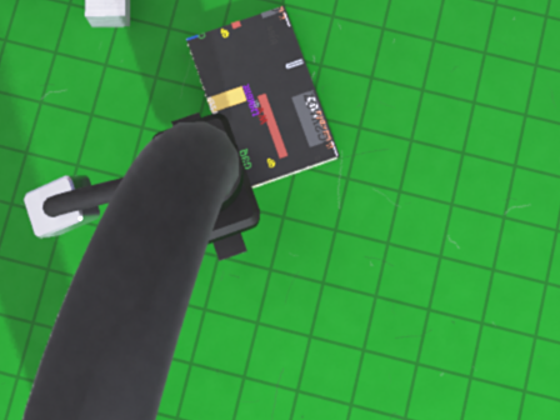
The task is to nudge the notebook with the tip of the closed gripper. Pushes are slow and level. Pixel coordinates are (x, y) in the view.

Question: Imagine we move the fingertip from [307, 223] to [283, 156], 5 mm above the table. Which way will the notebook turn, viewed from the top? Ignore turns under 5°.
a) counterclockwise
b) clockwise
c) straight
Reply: c
